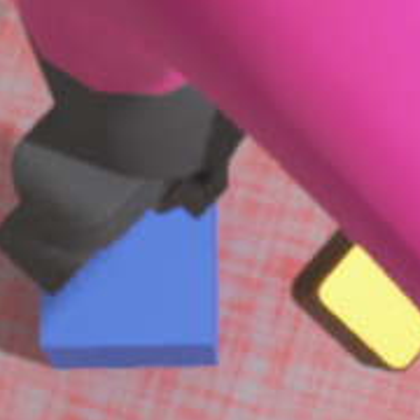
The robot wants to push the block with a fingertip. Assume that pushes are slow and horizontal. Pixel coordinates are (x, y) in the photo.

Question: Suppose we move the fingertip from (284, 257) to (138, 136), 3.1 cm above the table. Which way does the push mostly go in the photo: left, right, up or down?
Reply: left

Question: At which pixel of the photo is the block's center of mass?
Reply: (131, 272)

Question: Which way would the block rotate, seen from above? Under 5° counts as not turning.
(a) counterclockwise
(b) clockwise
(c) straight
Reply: a
